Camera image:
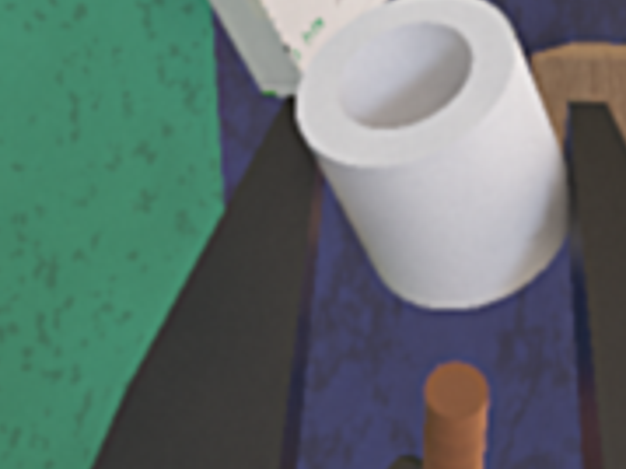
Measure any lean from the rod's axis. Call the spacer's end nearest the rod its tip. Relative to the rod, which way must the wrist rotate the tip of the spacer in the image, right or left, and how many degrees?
Left, 19 degrees

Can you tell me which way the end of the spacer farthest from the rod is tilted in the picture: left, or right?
Left

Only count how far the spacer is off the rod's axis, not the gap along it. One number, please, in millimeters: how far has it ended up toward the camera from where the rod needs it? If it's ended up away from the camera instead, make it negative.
-1.6 mm
